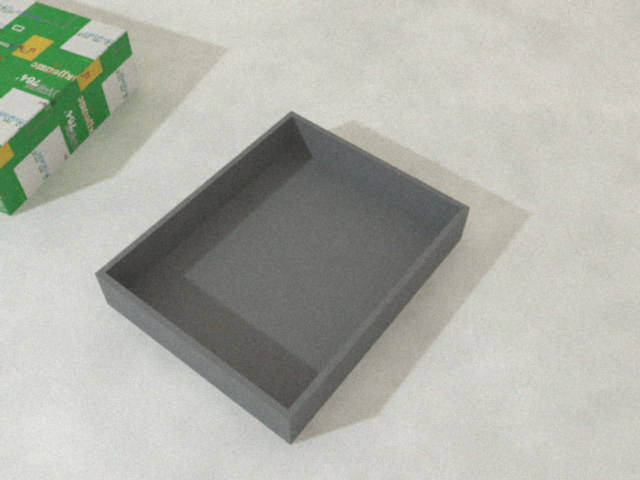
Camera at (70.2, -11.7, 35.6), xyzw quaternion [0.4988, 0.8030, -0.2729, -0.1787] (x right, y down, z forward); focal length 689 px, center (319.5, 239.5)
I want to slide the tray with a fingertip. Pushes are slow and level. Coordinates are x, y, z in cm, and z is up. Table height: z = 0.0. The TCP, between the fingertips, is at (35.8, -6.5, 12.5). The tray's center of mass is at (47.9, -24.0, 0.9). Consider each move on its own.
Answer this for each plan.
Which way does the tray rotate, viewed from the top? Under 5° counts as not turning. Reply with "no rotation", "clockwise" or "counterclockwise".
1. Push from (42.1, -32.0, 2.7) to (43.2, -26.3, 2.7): clockwise
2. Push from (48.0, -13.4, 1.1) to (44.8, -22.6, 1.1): counterclockwise
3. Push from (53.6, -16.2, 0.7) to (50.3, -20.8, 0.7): no rotation
